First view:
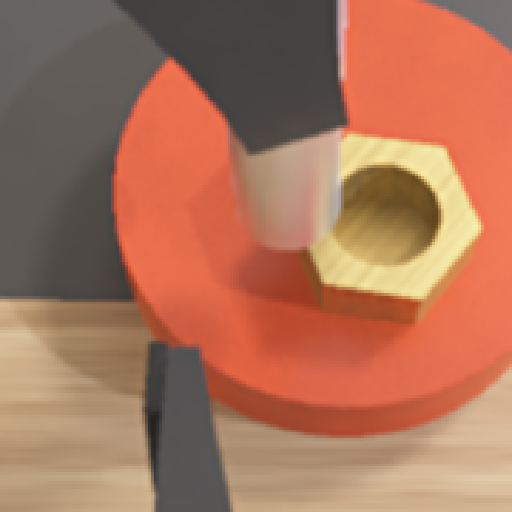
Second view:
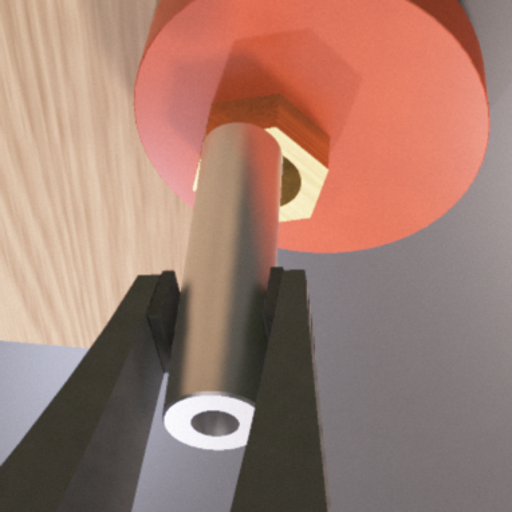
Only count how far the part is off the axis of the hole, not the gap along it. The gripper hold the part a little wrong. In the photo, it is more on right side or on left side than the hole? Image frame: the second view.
Left side
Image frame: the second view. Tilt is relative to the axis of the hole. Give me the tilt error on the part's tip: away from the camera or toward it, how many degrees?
Away from the camera, 2.1°
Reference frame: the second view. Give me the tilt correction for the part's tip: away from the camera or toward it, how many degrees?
Toward the camera, 2.1°
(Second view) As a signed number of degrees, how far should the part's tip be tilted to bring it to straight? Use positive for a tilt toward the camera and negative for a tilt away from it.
+2.1°
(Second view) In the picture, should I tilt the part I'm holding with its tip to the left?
No
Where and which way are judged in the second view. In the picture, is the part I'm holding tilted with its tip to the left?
Yes
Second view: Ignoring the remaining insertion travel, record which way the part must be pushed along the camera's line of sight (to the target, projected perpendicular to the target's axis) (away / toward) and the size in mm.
Away, 17 mm
